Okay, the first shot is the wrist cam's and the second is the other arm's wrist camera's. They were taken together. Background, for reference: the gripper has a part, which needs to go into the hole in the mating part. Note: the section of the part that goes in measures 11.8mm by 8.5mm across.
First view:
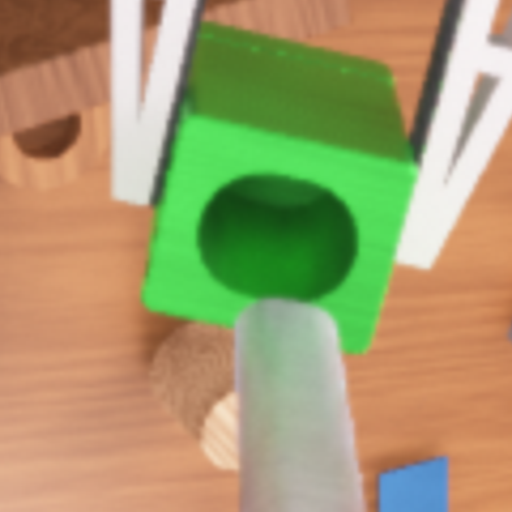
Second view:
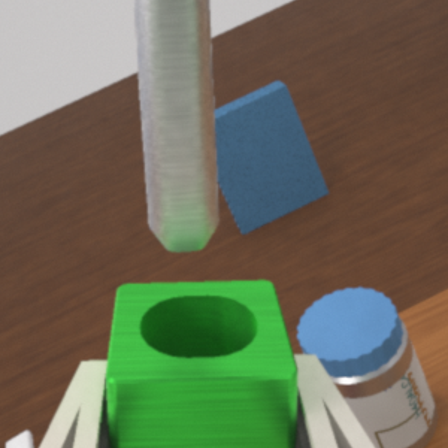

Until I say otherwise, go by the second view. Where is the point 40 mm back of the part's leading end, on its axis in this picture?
(171, 8)
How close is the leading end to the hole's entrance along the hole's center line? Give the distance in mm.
12 mm
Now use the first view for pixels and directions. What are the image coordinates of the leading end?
(284, 320)
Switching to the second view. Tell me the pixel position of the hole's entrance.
(198, 324)
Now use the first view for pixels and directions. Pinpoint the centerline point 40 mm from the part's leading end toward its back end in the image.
(301, 499)
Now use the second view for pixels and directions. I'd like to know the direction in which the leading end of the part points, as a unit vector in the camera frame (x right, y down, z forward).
[0.06, 0.97, 0.24]
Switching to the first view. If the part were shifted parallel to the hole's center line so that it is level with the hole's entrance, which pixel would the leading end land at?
(282, 280)
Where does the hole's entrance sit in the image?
(277, 239)
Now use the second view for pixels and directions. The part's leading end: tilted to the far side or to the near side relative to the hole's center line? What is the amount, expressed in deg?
near side, 1°
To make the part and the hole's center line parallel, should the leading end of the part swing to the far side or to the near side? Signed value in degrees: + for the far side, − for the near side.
1
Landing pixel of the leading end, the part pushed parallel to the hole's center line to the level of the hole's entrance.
(186, 306)
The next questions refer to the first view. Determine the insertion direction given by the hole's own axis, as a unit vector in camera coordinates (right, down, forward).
[-0.04, -0.37, 0.93]
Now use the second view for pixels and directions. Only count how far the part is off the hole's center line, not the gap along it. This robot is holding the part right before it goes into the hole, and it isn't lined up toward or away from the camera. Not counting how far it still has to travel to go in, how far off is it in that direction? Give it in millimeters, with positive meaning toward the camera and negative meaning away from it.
-5 mm
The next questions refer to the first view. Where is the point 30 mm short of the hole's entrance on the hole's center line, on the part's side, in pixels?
(280, 342)
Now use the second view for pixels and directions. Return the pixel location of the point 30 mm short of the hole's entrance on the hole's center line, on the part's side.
(195, 156)
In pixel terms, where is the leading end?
(185, 244)
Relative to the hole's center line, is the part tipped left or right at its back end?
left
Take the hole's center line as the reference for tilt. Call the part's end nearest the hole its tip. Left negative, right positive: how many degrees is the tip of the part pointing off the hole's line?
2°
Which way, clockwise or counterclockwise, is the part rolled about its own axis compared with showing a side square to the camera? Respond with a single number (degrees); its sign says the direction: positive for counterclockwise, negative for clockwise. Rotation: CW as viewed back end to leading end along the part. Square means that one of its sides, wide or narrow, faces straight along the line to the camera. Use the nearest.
1
